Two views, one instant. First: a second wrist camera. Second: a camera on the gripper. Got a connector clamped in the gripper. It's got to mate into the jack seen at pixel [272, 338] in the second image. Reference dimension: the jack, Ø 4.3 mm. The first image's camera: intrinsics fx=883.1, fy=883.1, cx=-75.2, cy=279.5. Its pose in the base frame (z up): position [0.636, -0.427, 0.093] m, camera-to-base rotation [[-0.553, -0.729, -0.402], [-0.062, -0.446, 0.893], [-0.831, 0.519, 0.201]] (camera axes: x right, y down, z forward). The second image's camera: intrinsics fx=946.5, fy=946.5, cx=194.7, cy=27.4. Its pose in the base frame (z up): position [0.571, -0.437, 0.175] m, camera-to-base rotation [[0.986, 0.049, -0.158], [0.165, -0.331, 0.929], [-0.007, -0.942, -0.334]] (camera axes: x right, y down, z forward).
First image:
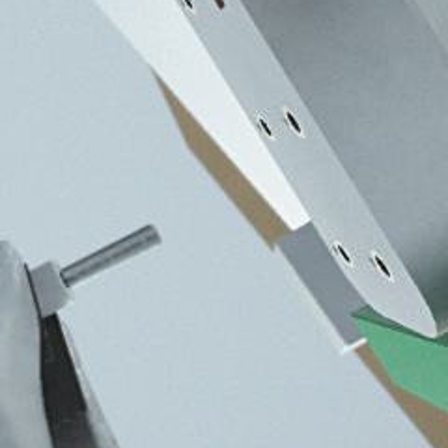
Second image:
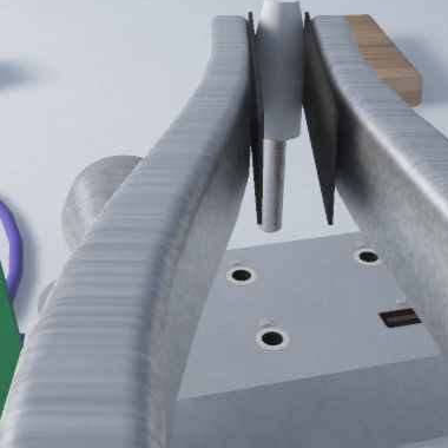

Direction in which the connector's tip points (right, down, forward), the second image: [-0.03, 0.97, 0.23]
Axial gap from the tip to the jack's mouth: 29 mm
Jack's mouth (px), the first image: [293, 121]
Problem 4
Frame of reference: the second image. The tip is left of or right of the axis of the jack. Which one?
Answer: Left
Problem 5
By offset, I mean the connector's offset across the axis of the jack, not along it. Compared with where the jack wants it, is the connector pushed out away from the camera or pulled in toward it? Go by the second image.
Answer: Pulled in
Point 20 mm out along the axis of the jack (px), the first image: [189, 185]
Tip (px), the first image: [158, 232]
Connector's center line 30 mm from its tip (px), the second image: [278, 63]
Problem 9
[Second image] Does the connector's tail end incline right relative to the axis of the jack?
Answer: Yes
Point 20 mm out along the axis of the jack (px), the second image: [274, 249]
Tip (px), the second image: [270, 229]
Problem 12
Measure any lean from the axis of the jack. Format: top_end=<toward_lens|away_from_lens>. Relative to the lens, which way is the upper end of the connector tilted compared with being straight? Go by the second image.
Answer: top_end=away_from_lens
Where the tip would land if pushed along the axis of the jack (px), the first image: [316, 137]
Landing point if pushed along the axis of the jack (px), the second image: [266, 366]
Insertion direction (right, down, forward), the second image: [0.01, 0.94, 0.33]
